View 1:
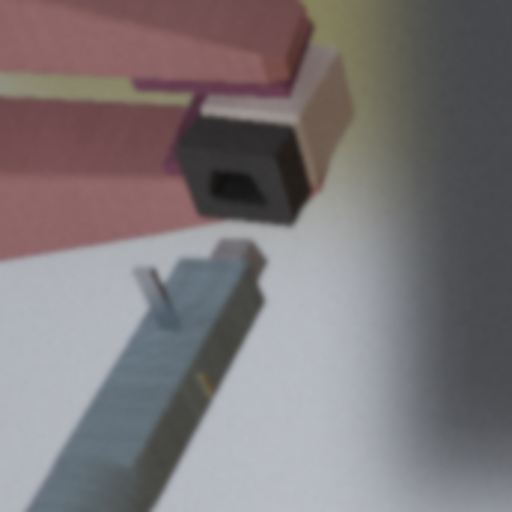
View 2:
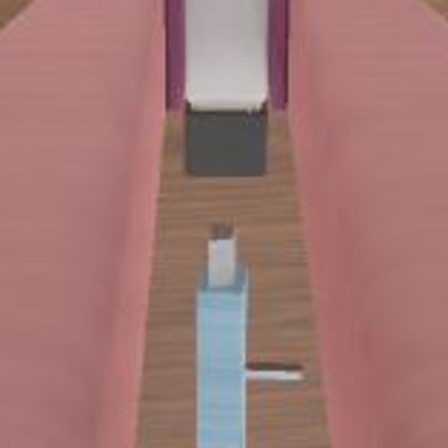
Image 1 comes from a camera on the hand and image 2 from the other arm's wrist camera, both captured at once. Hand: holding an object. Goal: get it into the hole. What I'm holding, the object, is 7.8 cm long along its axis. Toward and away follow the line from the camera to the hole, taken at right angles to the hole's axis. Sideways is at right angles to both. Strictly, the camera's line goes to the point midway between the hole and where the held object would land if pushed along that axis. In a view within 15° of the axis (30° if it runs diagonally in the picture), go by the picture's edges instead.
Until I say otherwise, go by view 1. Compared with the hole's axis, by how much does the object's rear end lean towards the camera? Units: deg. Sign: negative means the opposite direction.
0
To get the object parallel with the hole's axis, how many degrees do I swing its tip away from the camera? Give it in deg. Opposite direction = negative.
0
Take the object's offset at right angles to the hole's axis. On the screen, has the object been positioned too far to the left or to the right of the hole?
It has been positioned too far to the right.
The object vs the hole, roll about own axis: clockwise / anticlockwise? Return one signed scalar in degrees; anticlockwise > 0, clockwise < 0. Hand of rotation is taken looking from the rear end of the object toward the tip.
4
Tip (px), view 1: (241, 249)
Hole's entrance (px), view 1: (235, 187)
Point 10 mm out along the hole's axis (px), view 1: (201, 243)
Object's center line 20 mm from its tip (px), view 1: (167, 377)
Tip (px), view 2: (221, 232)
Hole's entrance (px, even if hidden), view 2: (225, 158)
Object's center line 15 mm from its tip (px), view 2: (221, 360)
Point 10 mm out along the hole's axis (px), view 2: (225, 249)
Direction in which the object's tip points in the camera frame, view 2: [0.00, -0.97, -0.23]
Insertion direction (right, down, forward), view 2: [0.00, -0.97, -0.23]
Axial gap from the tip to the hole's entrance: 9.7 mm
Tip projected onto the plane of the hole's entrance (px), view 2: (221, 145)
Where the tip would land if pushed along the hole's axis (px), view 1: (272, 195)
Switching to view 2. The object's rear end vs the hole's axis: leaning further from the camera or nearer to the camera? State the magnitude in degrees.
0 degrees
